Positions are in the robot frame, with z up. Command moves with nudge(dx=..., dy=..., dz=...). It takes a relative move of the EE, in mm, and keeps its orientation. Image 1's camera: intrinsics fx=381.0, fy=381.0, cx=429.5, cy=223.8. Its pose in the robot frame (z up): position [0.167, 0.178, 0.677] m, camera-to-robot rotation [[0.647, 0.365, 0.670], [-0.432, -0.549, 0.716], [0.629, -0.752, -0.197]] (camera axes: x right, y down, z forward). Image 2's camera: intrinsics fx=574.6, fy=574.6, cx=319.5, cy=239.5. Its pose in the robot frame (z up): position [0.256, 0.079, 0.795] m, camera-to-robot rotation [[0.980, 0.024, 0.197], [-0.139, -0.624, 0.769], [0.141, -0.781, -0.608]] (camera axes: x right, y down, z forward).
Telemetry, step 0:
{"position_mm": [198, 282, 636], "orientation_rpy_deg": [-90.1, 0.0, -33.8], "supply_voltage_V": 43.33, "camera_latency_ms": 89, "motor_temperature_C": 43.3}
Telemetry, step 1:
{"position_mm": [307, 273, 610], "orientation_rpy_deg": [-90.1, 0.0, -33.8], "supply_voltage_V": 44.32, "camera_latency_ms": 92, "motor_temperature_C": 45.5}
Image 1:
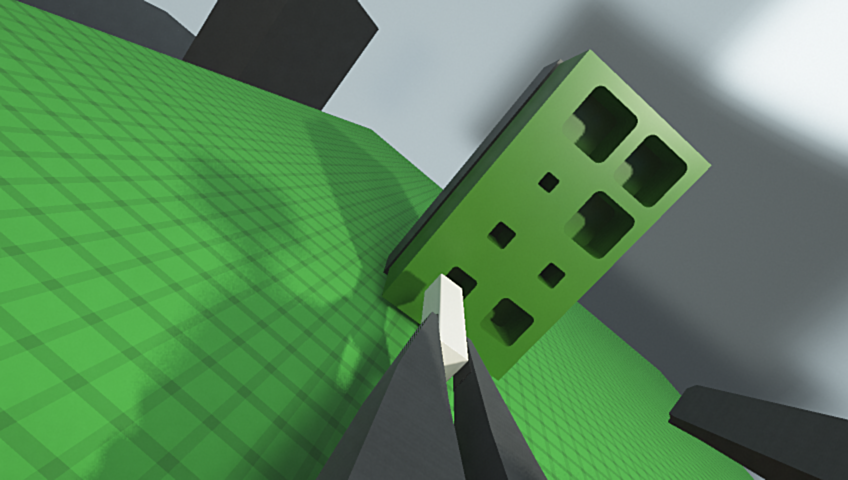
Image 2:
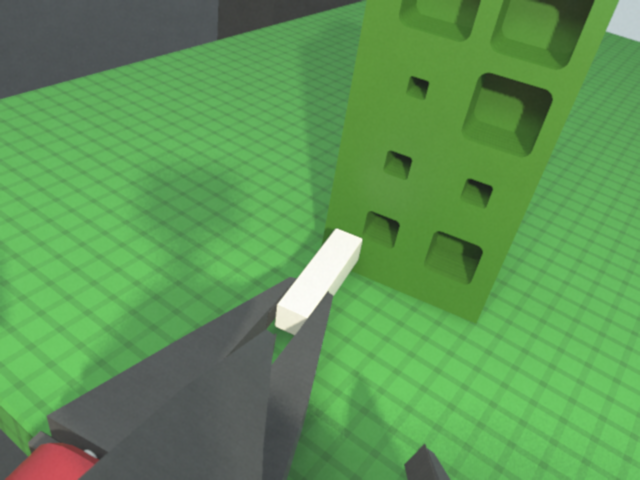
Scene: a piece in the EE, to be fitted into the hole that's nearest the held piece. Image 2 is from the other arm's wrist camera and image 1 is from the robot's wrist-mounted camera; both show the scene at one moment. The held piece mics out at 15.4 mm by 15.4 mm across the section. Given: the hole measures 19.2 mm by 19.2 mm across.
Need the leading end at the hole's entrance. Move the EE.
nudge(dx=21, dy=11, dz=2)
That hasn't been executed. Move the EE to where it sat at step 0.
nudge(dx=-109, dy=9, dz=26)
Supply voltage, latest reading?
44.32 V
